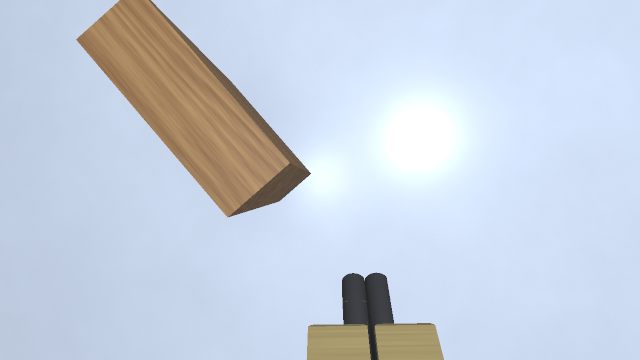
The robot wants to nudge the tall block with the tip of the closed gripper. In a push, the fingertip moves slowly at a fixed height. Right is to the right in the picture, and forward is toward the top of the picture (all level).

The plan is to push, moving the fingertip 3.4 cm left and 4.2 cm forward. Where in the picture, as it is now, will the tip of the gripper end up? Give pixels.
(272, 172)

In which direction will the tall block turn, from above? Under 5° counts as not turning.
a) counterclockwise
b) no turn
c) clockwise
b
